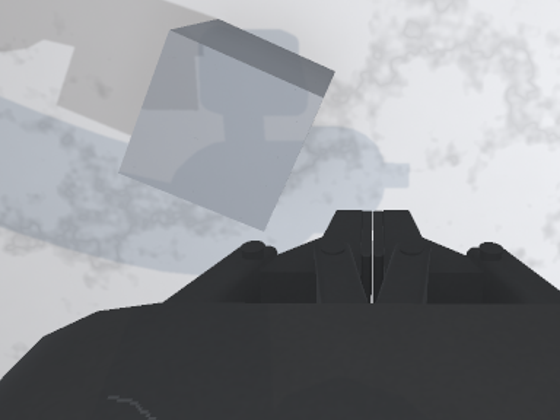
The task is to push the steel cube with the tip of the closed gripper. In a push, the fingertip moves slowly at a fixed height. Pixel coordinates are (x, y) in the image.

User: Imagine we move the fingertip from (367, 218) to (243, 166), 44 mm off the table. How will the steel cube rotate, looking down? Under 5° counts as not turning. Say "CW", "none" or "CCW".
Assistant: CW
